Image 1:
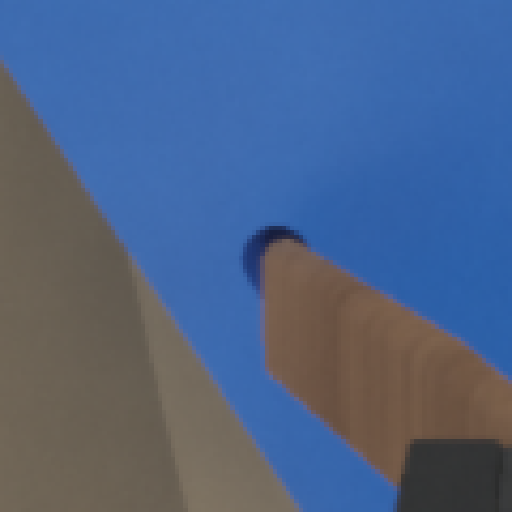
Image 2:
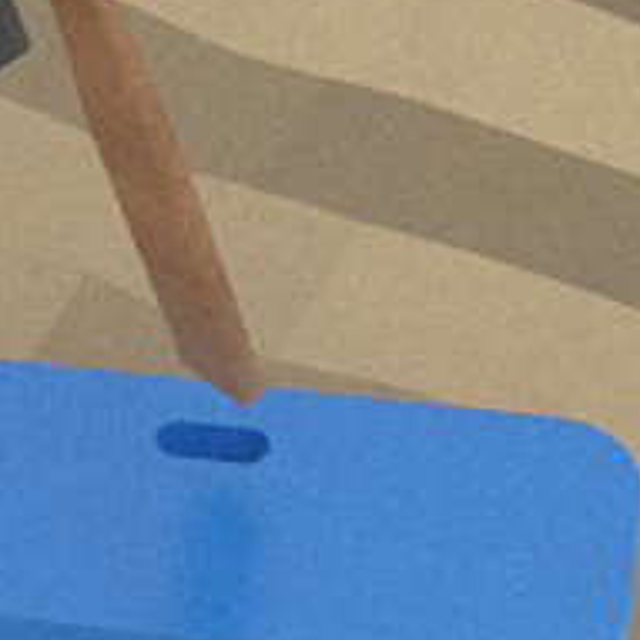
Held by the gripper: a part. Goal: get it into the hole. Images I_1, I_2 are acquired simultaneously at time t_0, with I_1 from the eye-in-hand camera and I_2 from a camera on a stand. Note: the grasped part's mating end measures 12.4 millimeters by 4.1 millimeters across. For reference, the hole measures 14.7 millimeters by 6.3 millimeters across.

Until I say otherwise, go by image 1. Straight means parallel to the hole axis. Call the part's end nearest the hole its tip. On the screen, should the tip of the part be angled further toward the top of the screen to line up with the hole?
Yes
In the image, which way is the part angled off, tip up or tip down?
Tip down
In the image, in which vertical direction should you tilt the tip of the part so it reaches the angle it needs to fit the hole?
Up
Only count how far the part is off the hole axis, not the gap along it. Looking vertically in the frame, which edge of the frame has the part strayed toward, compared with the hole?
The top edge
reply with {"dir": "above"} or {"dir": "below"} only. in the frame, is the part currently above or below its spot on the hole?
{"dir": "above"}
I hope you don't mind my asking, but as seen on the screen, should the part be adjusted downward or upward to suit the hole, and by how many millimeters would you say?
Downward, 1.8 mm
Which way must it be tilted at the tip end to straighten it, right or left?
right
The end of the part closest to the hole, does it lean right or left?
It leans left.
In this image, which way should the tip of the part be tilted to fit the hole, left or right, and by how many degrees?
Right, 18.0 degrees
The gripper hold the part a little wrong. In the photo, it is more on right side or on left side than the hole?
Left side
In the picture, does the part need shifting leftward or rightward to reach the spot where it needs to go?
It needs shifting rightward.
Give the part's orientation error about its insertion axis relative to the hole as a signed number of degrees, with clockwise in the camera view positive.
31.6°
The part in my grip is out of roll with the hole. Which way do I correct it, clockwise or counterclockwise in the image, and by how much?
Counterclockwise, by 31.6°.
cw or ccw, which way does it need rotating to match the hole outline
ccw
